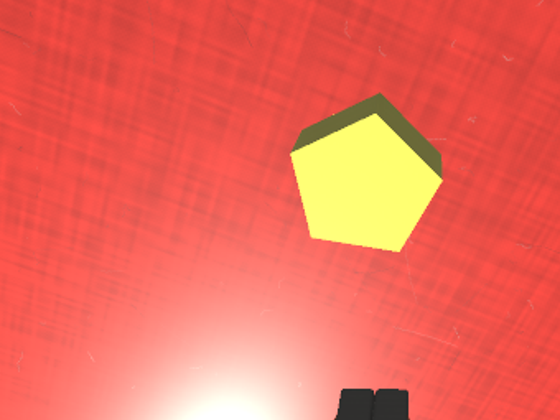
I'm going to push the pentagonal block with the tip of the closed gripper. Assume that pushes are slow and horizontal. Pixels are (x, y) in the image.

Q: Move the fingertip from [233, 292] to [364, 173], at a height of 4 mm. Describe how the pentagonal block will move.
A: It slides along with almost no turn.
